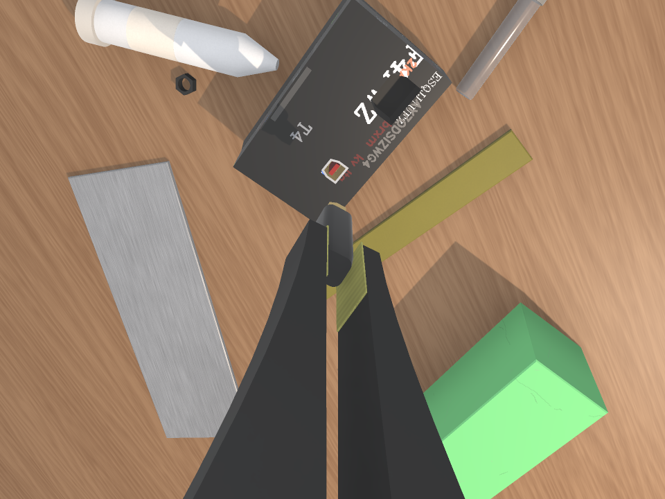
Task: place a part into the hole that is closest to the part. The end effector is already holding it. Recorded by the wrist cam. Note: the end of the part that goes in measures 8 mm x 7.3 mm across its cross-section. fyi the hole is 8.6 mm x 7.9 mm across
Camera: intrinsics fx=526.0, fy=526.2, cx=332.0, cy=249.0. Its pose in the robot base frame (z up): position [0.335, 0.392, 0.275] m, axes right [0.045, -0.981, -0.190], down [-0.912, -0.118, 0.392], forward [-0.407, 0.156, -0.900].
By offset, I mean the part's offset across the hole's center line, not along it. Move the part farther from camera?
No
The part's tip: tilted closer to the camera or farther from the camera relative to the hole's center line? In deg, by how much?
6° farther
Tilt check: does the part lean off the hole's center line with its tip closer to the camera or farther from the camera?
farther
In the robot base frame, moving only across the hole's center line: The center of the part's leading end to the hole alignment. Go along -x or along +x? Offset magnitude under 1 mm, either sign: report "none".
+x
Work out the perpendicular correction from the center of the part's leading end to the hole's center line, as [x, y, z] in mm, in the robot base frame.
[2.0, 1.0, 0.4]
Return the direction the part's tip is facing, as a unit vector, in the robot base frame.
[0.02, 0.17, -0.98]
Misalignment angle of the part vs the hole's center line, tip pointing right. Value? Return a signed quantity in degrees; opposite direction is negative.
0
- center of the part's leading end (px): (333, 211)
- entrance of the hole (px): (334, 170)
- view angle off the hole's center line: 22°
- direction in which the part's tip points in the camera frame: [0.02, -0.42, 0.91]
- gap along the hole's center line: 41 mm
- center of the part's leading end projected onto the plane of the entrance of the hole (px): (336, 174)
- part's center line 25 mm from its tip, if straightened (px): (332, 240)
